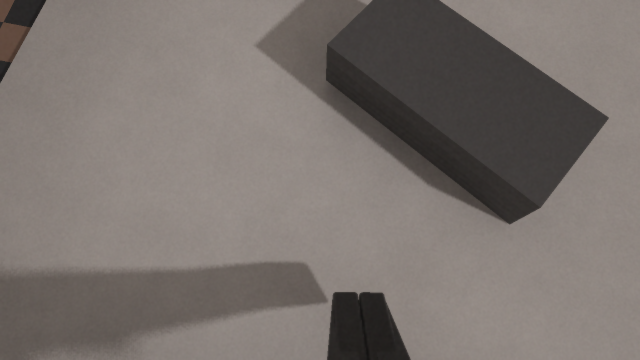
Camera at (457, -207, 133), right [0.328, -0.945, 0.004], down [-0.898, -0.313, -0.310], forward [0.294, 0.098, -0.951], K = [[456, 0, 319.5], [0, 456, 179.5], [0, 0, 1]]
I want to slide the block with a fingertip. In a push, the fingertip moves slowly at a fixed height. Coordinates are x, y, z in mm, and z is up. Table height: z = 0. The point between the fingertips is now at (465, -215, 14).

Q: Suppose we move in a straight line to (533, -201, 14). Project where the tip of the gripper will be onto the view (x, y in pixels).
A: (383, 70)

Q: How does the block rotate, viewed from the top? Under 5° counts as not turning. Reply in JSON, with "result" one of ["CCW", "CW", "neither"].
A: {"result": "CW"}

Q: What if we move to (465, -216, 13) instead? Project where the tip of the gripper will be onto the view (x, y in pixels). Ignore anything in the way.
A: (363, 310)
